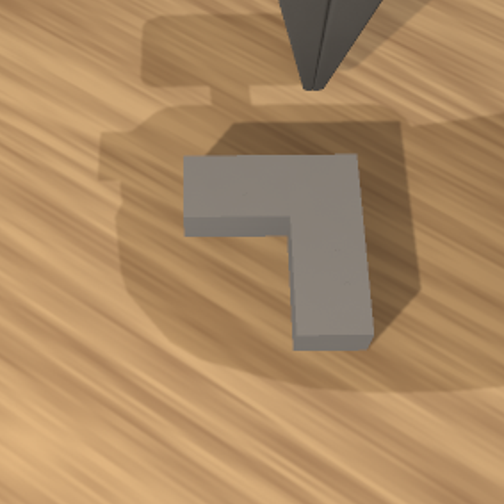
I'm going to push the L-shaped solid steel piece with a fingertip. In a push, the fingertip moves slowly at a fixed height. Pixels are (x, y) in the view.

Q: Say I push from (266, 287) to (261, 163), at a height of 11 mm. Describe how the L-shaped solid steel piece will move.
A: It slides, and turns clockwise by about 20° (seen from above).
